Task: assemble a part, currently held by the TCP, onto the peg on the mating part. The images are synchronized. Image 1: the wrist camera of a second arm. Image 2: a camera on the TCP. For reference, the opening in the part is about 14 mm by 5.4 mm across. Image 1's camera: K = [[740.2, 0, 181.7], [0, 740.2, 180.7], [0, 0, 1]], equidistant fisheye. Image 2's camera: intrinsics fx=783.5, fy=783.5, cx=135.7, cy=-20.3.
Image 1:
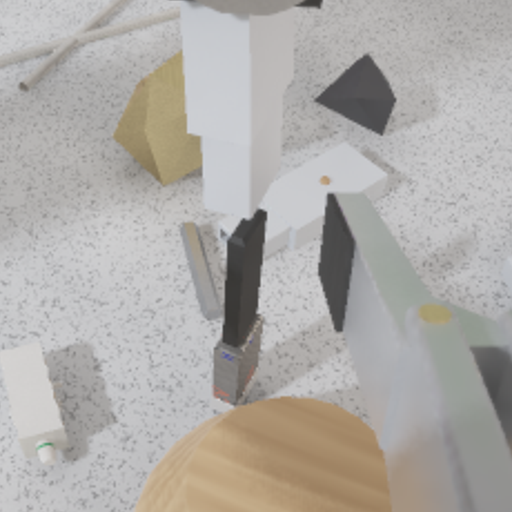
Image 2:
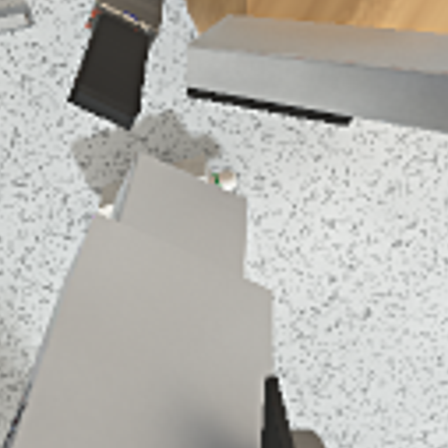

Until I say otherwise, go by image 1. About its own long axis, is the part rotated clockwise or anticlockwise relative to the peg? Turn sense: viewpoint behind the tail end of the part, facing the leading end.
anticlockwise
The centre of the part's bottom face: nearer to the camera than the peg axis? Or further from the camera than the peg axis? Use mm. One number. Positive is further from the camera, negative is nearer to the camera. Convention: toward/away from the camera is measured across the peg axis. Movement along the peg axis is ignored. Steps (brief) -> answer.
Image 1: leading end at (243, 187), peg at (248, 222)
Image 2: leading end at (181, 198), peg at (102, 109)
Let g be the gap along the axis, d the offset away from image 1's camera, and s the offset to the right in image 1
s ≈ -1.4 mm
In image 1 it looks 6.8 mm out along the axis: 0.69 g + 0.72 d = 6.8
In image 2 it looks 14.8 mm across the axis (right is positive): -0.99 d - 0.16 s = 14.8
Solving: g = 25.2 mm, d = -14.7 mm
So: -14.7
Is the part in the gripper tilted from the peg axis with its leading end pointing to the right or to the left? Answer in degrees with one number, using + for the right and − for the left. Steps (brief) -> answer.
Leading end at (243, 187)
30 mm back along its center line: (243, 49)
If it were straight, that would be at (251, 58)
The difference has a component of 8.6 px to the left
At about 5.88 px/mm, that's 8.6 / 5.88 = 1.5 mm
Its tail end leans asin(1.5 / 30) = 3° that way, so its leading end points to the right
So: 3
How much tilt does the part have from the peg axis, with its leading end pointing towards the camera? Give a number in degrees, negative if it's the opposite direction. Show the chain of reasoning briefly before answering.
If it were straight, the part would be seen about 47° from end-on
It's seen about 52° from end-on
Its tail end leans 52 - 47 = 5° further from the camera, so its leading end points nearer to the camera
So: 5
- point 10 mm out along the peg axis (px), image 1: (250, 191)
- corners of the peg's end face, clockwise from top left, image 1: (253, 206), (261, 209), (242, 239), (233, 235)
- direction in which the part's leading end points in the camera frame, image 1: [0.05, 0.79, 0.61]
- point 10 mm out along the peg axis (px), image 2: (96, 134)
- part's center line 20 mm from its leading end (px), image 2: (165, 288)
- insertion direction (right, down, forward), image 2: [0.06, -0.27, 0.96]
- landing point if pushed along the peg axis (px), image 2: (182, 124)
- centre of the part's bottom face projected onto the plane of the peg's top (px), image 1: (238, 270)
